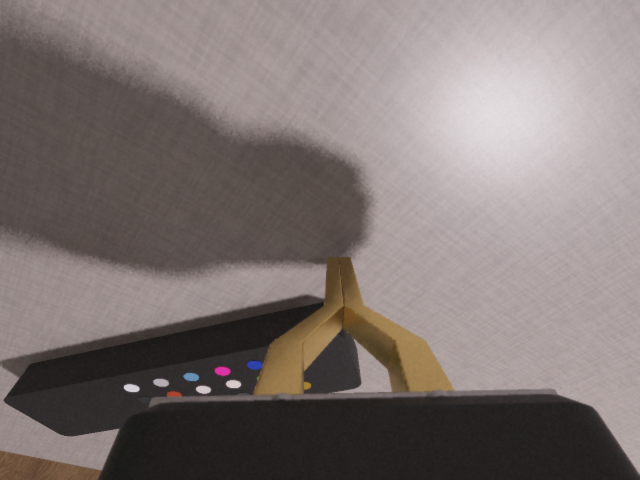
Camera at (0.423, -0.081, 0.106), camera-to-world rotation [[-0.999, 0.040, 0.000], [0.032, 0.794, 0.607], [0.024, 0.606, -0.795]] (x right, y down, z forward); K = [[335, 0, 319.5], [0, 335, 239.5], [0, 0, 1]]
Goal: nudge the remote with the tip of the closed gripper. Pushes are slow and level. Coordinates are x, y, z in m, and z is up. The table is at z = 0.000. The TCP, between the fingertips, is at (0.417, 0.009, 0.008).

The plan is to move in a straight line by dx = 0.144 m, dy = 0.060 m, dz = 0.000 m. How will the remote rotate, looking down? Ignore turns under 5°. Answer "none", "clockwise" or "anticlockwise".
none

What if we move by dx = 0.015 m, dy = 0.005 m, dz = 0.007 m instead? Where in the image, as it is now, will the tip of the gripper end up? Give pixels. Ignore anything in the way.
(301, 292)

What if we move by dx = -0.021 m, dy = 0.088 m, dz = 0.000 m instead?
(375, 384)
